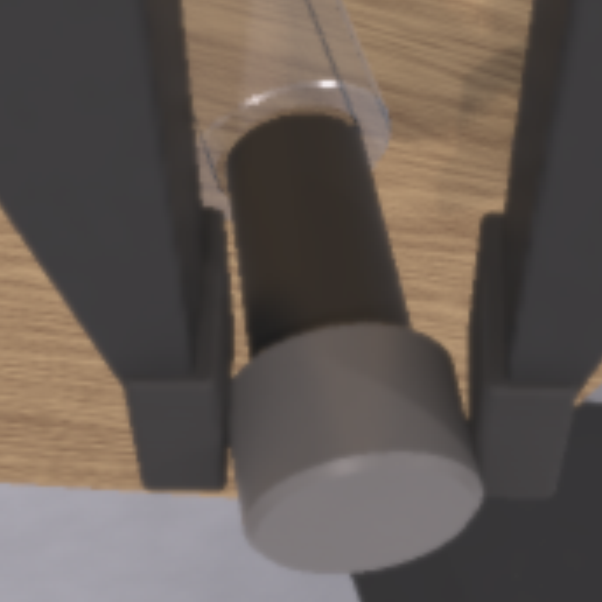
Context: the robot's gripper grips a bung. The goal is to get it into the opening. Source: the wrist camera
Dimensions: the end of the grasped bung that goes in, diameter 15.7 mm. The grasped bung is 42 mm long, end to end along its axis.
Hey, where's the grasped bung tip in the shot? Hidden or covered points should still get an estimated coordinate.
(295, 160)

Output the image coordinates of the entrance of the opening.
(289, 158)

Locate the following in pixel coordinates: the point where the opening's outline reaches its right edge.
(361, 130)

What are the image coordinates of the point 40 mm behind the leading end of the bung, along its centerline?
(362, 508)

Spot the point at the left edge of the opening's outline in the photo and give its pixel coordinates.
(217, 186)

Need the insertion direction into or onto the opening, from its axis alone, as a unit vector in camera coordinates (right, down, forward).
[-0.30, -0.85, 0.43]

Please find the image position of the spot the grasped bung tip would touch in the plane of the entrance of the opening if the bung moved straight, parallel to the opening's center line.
(287, 136)

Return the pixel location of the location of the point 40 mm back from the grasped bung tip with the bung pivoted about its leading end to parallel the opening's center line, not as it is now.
(424, 500)

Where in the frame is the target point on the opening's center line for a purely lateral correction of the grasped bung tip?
(297, 181)

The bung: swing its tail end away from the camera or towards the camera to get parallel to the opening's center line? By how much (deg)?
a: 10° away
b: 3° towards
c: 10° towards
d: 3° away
d

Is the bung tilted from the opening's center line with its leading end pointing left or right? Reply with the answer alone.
Right

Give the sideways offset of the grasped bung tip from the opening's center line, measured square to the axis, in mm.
4 mm

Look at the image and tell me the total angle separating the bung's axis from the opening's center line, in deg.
8°
